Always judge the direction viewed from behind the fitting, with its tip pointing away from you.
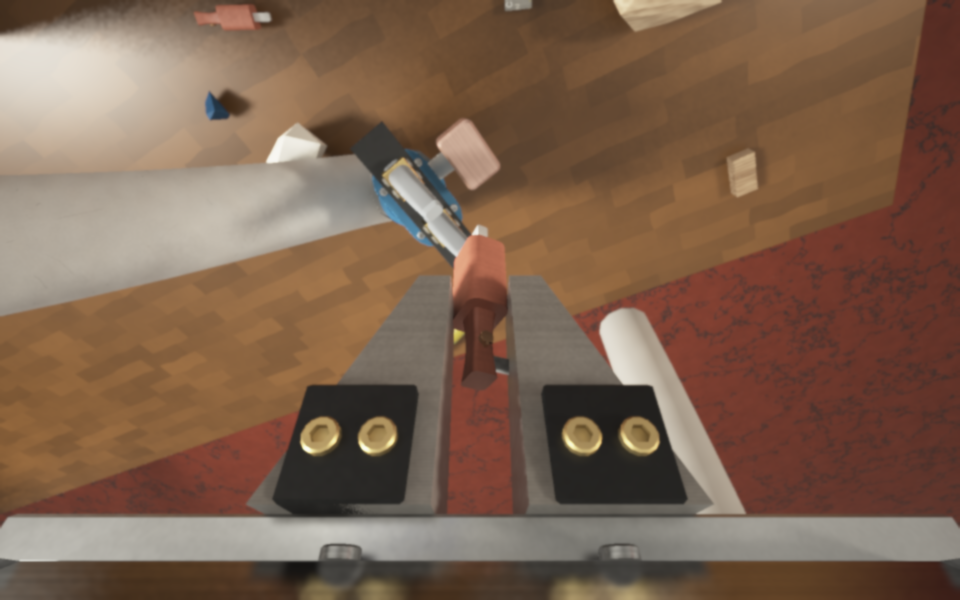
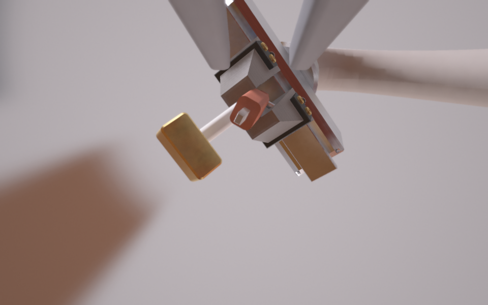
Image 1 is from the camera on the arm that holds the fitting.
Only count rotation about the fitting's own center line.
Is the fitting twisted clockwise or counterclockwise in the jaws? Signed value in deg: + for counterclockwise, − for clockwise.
-26

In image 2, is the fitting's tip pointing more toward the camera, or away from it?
toward
